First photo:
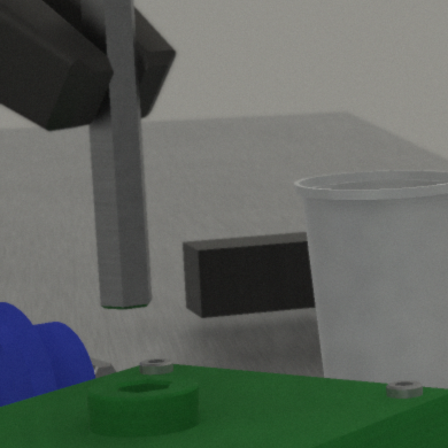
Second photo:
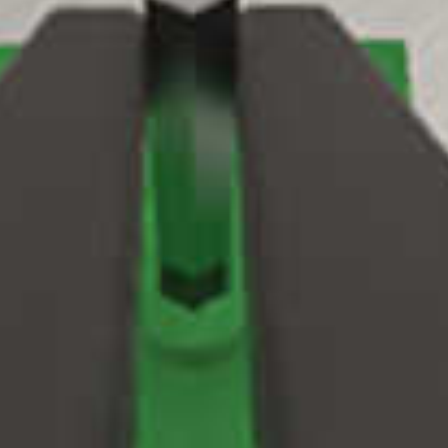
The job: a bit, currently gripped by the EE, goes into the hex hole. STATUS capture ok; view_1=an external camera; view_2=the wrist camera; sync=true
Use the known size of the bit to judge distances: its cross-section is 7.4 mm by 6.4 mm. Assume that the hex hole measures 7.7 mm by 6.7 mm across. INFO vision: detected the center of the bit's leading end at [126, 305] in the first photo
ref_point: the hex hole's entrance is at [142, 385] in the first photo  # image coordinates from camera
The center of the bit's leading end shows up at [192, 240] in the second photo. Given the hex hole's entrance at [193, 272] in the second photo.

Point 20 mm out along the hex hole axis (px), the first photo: [133, 238]
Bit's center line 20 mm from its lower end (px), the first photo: [117, 156]
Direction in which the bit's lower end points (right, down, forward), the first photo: [0.03, 0.98, 0.18]
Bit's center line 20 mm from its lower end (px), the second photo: [191, 130]
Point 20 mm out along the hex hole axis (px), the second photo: [191, 173]
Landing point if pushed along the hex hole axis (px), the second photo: [192, 290]
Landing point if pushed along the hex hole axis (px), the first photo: [131, 384]

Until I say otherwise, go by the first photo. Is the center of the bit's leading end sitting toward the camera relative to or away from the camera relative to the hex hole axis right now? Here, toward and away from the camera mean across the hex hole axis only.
Away

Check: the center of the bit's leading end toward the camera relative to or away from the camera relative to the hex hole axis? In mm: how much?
1.2 mm away

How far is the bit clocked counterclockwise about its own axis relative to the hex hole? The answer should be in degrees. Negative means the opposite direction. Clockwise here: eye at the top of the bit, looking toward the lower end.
+3
